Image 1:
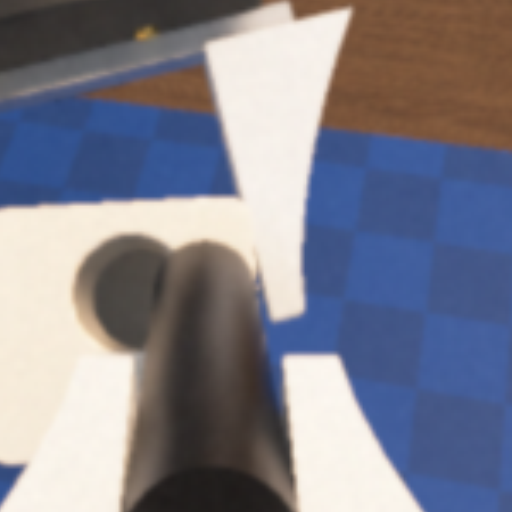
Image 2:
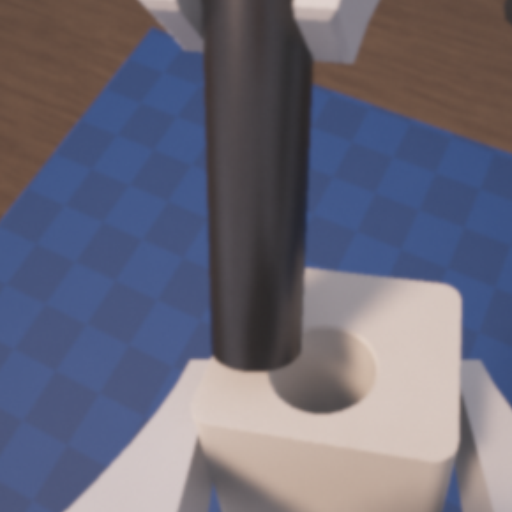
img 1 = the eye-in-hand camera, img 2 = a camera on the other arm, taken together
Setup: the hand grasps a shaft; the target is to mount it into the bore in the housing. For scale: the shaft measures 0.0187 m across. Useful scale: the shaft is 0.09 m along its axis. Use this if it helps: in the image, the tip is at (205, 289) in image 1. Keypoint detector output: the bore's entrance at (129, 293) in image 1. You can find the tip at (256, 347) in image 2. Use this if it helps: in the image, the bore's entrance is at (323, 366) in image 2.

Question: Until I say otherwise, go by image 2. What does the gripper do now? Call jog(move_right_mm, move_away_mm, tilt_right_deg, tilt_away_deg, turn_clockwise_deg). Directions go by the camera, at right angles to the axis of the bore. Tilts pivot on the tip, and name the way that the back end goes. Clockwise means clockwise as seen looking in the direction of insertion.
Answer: jog(13.3, -4.5, -6, -18, 0)
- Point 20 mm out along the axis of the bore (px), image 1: (121, 289)
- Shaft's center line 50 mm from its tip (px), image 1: (207, 395)
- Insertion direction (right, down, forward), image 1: [0.01, 0.18, 0.98]
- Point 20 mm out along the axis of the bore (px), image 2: (320, 297)
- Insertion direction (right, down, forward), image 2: [0.01, 0.77, 0.63]
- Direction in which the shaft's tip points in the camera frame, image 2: [-0.06, 0.93, 0.36]
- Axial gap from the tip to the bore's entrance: 3.2 mm
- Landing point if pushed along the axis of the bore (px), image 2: (258, 357)
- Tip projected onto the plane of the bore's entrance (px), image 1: (205, 289)
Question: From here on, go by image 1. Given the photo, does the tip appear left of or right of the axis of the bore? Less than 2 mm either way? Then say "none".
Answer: Right
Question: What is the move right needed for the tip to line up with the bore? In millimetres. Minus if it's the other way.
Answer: -14.0
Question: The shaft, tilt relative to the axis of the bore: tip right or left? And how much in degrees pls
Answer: Left, 0.5°
